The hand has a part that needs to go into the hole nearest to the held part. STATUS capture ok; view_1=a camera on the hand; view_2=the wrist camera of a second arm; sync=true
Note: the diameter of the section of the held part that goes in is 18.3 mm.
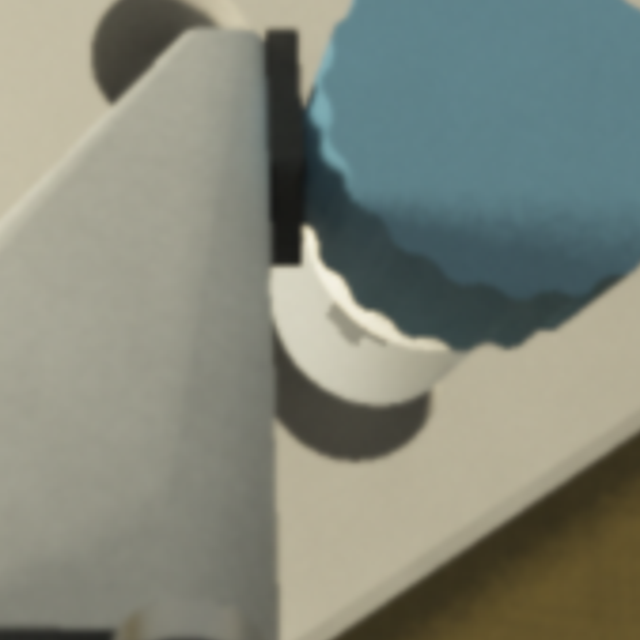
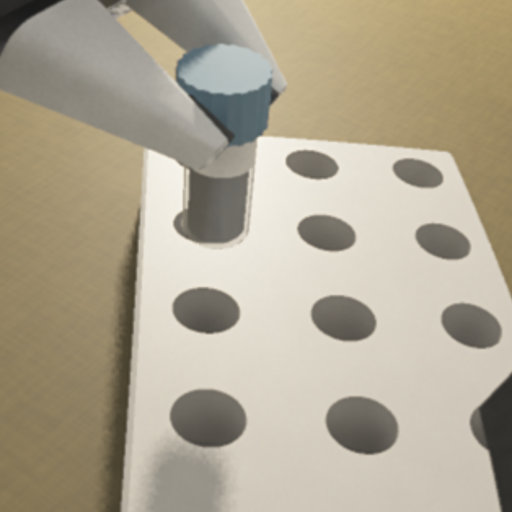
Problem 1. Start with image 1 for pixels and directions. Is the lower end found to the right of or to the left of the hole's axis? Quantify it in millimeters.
Left, 0.2 mm
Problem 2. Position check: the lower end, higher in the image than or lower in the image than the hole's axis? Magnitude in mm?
Lower, 0.2 mm
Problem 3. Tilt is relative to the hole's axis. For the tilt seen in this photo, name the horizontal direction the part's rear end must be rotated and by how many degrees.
Left, 5.2°
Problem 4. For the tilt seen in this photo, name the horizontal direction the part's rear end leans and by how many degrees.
Right, 5.2°
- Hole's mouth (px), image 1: [349, 359]
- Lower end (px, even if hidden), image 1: [369, 297]
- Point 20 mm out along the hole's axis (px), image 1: [363, 318]
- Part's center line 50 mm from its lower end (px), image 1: [507, 106]
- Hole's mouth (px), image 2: [206, 309]
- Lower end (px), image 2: [215, 228]
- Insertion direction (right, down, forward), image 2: [0.01, 0.73, 0.68]
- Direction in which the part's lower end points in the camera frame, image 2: [0.07, 0.68, 0.73]
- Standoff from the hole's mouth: 29.5 mm
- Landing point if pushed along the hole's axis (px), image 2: [206, 309]
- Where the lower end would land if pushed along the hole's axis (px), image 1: [348, 361]
